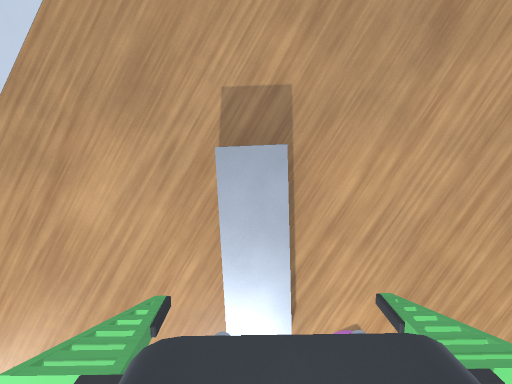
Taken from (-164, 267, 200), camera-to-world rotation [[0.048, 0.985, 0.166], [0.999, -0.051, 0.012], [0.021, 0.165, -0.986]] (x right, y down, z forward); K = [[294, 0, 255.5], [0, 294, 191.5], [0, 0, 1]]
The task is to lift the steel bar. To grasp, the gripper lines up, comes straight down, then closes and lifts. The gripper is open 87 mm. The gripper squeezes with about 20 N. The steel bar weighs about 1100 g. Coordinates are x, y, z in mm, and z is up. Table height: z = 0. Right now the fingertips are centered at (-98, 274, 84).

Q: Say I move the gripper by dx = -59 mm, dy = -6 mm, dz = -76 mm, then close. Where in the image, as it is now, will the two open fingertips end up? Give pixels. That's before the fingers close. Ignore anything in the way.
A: (184, 154) and (319, 153)

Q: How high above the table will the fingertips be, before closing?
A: 9 mm

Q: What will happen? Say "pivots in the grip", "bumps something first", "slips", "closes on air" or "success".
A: pivots in the grip

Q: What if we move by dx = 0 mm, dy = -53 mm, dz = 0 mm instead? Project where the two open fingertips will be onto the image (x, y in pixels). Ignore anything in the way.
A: (45, 307) and (252, 305)

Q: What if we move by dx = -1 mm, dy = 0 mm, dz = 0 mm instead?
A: (171, 299) and (375, 297)
